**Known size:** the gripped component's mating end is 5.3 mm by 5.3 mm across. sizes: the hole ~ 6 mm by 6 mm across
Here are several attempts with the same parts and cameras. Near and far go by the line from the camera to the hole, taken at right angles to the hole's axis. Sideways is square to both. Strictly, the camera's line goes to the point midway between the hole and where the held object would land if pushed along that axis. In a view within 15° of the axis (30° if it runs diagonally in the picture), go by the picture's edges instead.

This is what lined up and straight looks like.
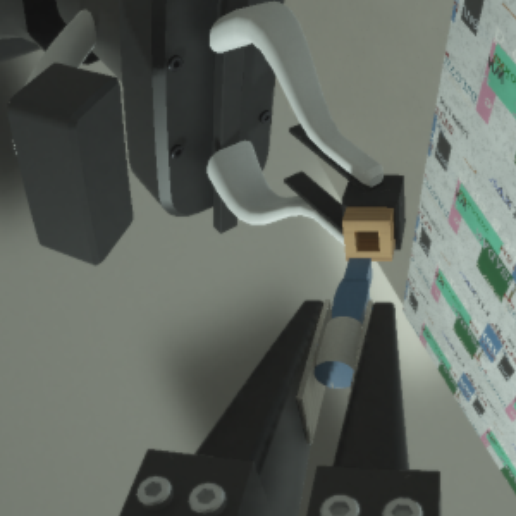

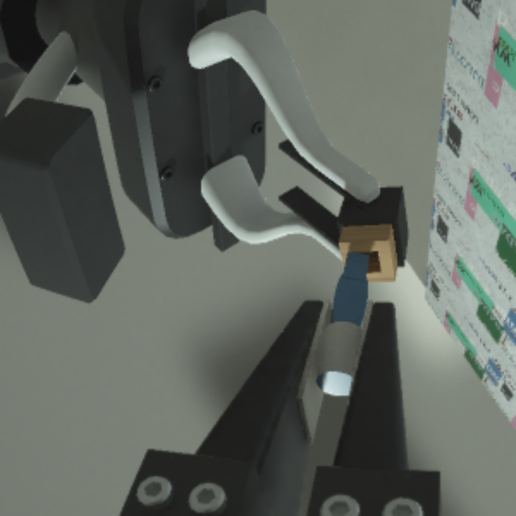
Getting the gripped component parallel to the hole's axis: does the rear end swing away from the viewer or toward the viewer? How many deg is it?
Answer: Toward, 4 deg

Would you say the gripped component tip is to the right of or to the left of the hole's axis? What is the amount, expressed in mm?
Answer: Left, 2.4 mm

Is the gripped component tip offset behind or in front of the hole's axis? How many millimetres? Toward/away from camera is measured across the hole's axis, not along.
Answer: In front, 0.2 mm

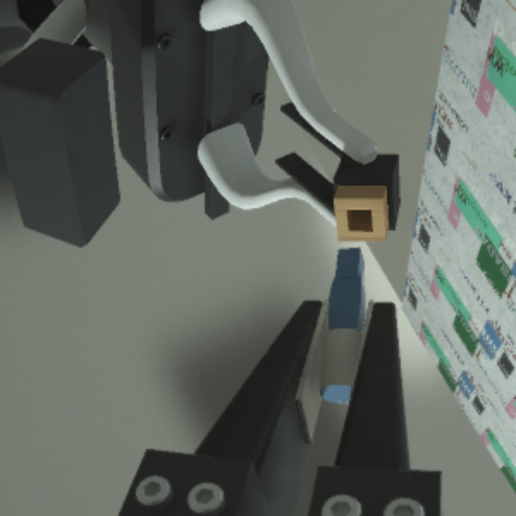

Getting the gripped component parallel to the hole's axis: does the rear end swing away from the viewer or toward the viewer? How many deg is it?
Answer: Toward, 13 deg

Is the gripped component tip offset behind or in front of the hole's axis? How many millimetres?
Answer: Behind, 3.8 mm

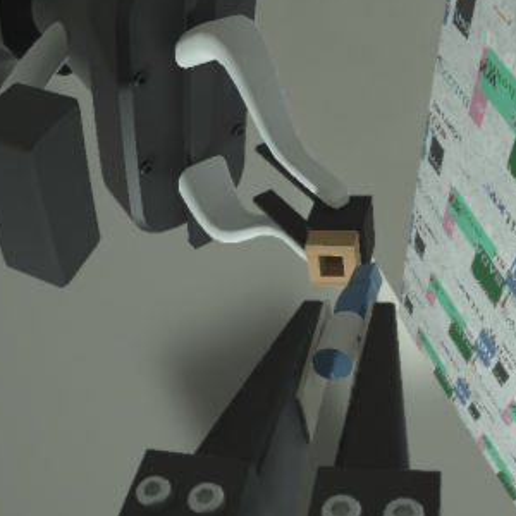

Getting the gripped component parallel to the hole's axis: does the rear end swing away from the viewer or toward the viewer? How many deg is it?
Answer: Away, 5 deg

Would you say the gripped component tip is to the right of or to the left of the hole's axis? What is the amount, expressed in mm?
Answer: Right, 9.4 mm

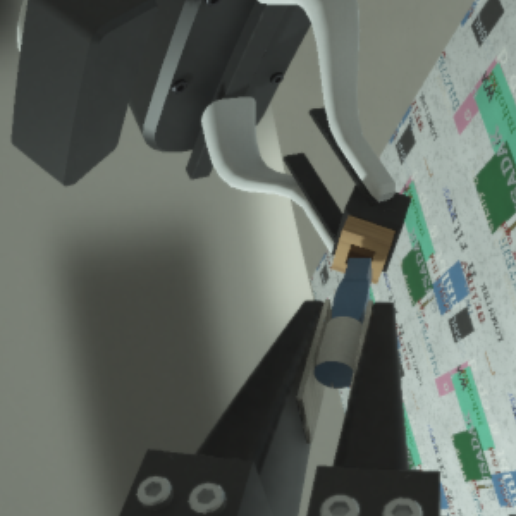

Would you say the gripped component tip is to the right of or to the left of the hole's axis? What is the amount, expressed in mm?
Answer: Right, 0.9 mm

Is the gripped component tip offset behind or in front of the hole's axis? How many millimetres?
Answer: Behind, 0.8 mm

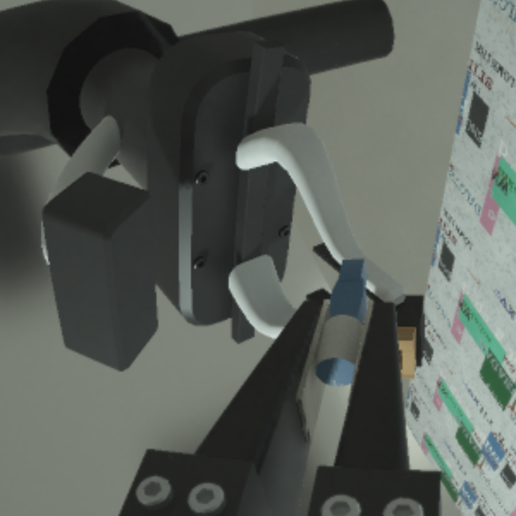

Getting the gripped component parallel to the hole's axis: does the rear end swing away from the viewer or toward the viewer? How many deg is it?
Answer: Toward, 7 deg

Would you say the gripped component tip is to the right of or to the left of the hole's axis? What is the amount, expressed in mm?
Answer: Left, 14.7 mm

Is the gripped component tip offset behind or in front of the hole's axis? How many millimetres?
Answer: In front, 24.9 mm

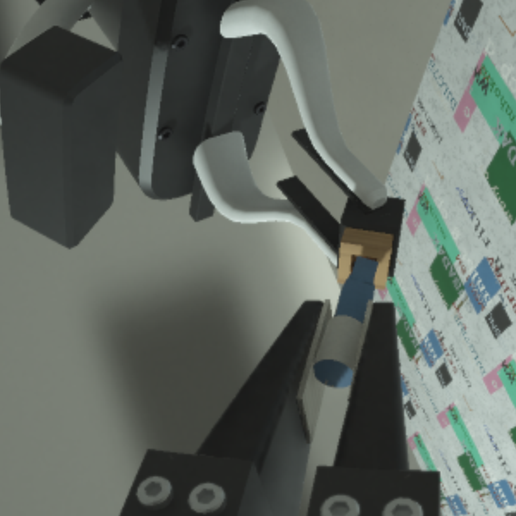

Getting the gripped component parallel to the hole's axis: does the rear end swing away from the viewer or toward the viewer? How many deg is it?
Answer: 0 deg

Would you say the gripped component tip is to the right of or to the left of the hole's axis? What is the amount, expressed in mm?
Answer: Right, 0.6 mm

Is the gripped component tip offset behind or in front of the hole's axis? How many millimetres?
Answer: In front, 1.4 mm

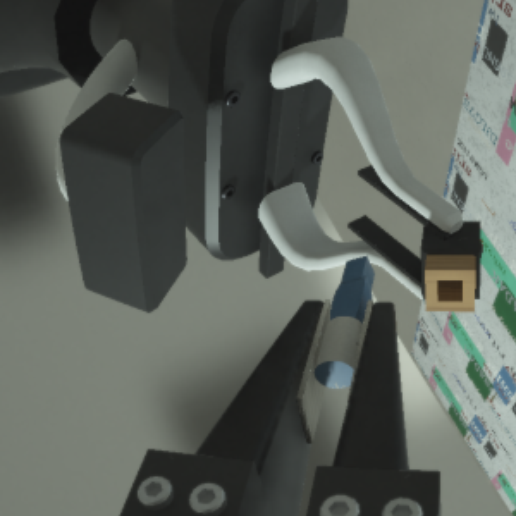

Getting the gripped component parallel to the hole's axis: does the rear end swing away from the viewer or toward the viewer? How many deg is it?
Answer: Toward, 4 deg

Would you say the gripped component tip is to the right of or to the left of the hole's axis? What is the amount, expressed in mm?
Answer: Left, 22.2 mm

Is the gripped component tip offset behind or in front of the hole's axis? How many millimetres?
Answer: In front, 3.1 mm
